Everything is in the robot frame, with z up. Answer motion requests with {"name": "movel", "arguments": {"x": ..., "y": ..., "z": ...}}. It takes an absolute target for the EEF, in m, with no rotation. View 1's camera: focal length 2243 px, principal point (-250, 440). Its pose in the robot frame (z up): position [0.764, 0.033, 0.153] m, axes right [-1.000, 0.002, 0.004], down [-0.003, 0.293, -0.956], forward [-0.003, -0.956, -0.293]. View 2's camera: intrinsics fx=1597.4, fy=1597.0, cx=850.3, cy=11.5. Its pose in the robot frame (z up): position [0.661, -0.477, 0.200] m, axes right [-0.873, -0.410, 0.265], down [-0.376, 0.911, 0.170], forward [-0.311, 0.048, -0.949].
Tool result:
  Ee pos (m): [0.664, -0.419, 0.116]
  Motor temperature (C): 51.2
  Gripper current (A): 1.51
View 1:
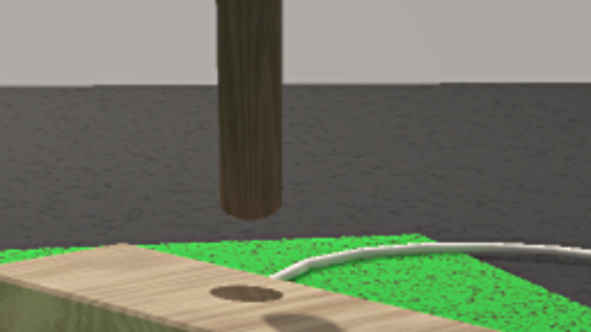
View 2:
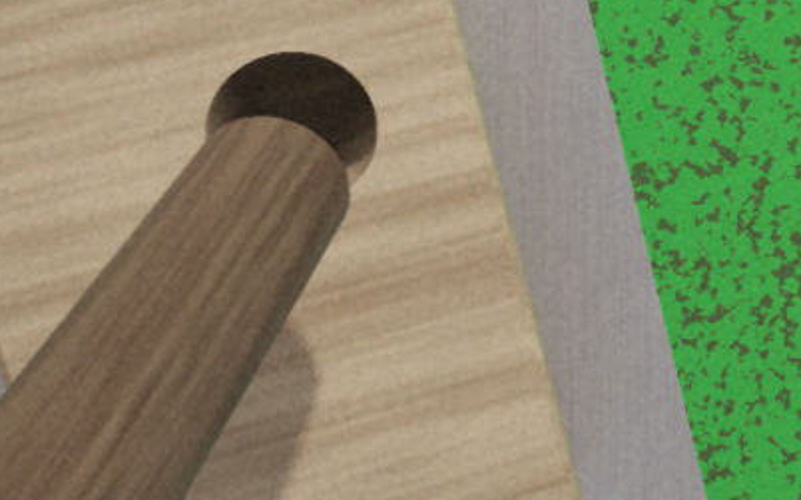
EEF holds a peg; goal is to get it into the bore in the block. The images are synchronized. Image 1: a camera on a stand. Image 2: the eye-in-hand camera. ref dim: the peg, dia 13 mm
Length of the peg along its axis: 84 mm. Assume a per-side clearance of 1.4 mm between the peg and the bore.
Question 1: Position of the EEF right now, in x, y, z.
[0.664, -0.419, 0.116]
